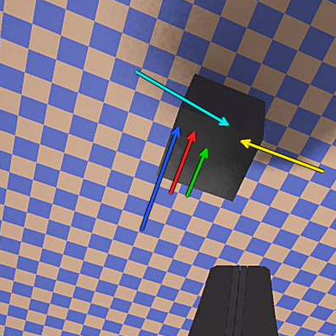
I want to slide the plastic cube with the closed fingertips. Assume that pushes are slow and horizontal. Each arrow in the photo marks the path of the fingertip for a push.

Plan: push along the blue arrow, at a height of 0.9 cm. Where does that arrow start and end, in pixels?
From (141, 229) to (178, 128)

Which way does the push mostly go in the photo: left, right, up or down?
up

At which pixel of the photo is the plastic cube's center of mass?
(213, 136)

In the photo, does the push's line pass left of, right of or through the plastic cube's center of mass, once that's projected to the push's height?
Left of it

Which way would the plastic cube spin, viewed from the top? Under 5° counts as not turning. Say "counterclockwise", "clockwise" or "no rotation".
clockwise
